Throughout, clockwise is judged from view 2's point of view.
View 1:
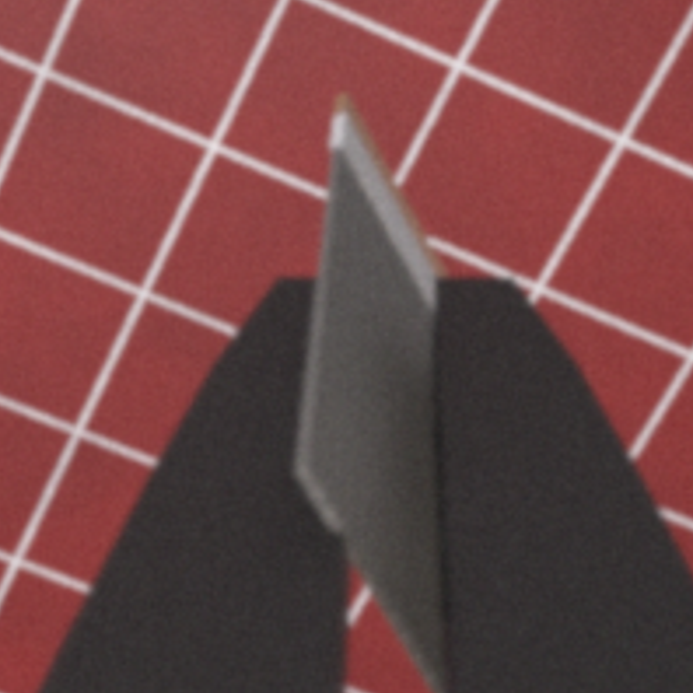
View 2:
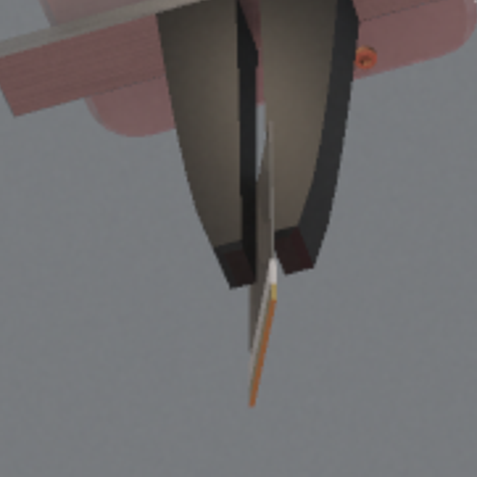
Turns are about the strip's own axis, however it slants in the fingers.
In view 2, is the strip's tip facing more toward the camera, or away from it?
Toward

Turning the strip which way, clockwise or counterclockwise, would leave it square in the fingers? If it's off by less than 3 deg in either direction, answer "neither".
Counterclockwise
